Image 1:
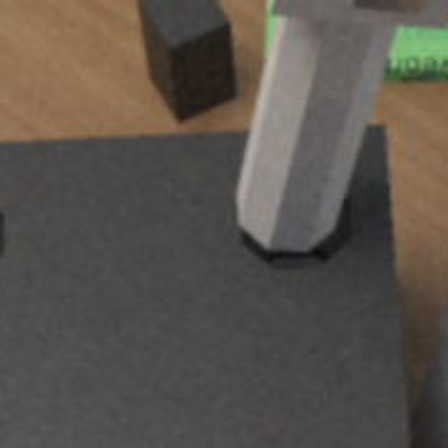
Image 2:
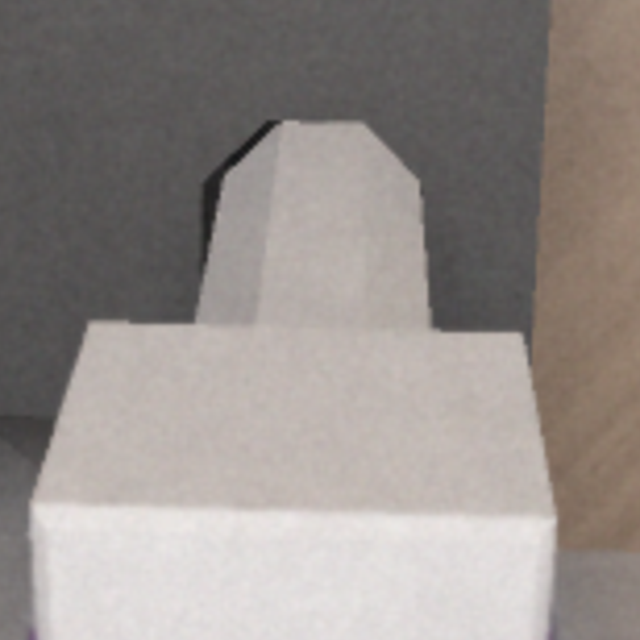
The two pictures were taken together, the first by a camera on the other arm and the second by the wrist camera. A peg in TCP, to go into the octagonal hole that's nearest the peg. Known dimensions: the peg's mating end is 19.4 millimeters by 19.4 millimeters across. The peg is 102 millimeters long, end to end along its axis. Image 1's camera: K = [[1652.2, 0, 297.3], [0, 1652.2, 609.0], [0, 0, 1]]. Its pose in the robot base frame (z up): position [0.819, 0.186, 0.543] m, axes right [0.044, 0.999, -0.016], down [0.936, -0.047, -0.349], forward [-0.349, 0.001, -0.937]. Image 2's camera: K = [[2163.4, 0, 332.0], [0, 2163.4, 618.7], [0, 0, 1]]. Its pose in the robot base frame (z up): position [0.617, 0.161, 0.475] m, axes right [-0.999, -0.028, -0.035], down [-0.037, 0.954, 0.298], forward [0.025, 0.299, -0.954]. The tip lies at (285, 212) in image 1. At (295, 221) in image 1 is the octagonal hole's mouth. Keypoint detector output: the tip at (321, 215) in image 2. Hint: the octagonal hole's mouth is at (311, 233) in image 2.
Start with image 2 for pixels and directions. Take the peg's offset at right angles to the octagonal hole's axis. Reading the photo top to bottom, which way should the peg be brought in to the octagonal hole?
Toward the bottom
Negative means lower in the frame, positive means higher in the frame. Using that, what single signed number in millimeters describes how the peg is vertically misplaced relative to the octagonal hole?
+2.0 mm
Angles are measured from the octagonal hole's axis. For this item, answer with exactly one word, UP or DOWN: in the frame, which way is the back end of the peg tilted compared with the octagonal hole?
DOWN
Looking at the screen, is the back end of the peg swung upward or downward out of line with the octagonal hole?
downward
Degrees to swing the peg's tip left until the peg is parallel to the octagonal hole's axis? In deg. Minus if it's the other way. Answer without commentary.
-1.2
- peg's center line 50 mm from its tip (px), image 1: (330, 44)
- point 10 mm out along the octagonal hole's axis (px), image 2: (306, 246)
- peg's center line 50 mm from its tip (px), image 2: (309, 405)
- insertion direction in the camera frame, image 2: [0.04, -0.30, 0.95]
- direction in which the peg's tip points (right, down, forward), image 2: [0.01, -0.47, 0.88]
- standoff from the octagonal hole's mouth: 1.9 mm
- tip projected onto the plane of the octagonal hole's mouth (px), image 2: (321, 213)
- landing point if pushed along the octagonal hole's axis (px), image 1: (285, 217)
